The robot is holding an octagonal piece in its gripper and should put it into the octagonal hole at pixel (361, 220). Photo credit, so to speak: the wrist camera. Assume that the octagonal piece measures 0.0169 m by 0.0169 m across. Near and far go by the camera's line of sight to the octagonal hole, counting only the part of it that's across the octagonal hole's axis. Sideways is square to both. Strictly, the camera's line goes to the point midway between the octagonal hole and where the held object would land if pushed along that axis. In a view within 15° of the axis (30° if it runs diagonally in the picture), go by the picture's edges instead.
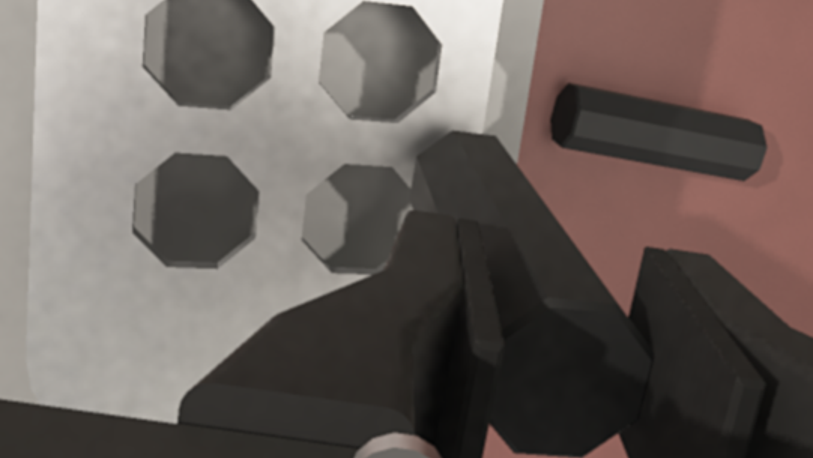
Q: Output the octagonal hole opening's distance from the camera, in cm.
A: 14.7 cm
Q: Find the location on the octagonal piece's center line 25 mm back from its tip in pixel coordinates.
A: [496, 244]
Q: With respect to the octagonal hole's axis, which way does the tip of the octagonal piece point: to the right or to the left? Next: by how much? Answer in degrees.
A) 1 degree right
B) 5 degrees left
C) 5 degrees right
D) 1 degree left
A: C
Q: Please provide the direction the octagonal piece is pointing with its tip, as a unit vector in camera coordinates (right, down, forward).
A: [-0.11, -0.26, 0.96]
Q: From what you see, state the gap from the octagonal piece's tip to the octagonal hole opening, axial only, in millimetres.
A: 8.4
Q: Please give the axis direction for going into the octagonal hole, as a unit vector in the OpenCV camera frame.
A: [-0.20, -0.24, 0.95]
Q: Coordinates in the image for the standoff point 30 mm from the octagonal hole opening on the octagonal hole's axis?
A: [394, 299]
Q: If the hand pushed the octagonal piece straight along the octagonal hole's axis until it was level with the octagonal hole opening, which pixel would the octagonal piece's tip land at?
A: [451, 166]
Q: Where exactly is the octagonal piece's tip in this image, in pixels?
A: [464, 182]
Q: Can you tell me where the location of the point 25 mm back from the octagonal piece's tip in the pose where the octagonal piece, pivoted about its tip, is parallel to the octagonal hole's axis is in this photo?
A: [512, 240]
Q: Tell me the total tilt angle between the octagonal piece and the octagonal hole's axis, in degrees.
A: 5
